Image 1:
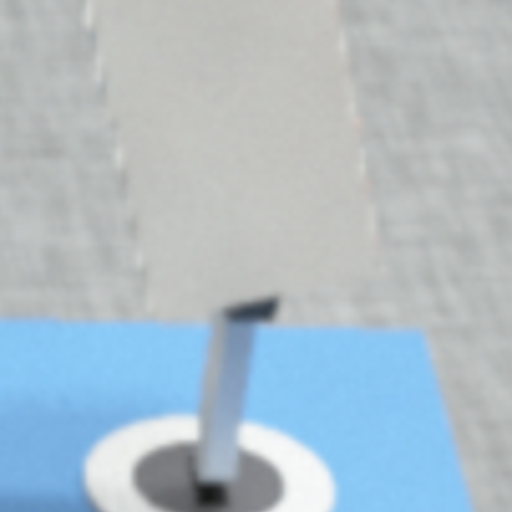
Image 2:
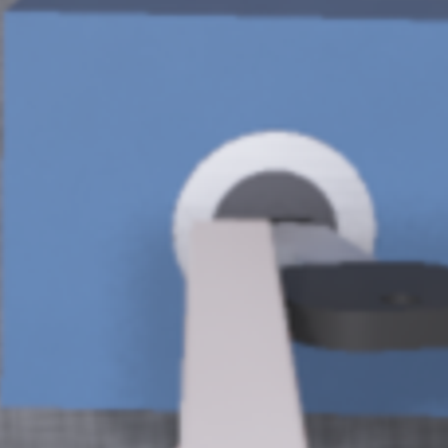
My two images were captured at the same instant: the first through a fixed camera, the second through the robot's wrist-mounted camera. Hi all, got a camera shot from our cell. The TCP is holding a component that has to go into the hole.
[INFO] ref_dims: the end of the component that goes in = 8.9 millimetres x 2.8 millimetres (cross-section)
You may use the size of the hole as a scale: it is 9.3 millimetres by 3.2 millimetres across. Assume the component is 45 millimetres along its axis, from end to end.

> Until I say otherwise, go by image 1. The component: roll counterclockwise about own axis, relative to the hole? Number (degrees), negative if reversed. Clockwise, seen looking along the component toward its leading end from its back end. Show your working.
Across its leading end, its midline runs from [196, 470] to [225, 470]
Matched to the hole, that would run from [196, 470] to [225, 471]
So it's rolled about 1° counterclockwise
=> 1
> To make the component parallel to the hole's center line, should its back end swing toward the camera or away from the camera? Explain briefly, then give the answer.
If it were straight, the component would be seen about 59° from end-on
It's seen about 48° from end-on
Its back end leans 59 - 48 = 11° toward the camera, so its leading end points away from the camera
=> Away
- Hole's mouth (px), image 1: [208, 481]
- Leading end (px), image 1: [211, 470]
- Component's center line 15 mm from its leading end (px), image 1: [228, 350]
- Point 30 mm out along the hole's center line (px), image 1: [238, 200]
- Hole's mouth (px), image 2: [274, 231]
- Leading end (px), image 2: [281, 234]
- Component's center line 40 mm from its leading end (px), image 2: [398, 317]
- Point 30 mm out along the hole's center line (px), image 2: [298, 288]
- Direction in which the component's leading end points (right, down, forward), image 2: [-0.19, -0.19, 0.96]
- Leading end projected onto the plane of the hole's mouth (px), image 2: [280, 231]
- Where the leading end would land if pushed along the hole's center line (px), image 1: [209, 485]
